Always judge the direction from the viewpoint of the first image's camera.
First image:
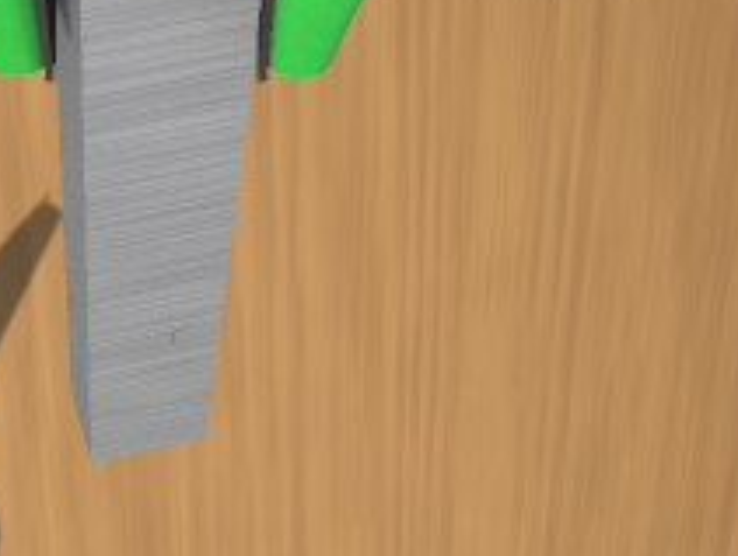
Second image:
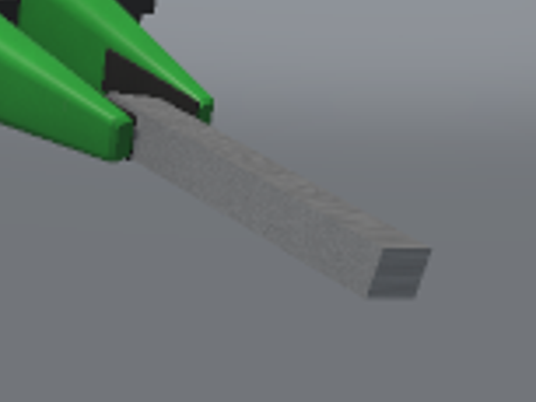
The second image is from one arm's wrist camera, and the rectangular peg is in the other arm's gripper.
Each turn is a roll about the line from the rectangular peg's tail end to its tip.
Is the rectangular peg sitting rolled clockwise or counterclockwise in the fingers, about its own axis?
counterclockwise

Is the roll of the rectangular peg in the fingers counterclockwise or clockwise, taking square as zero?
counterclockwise
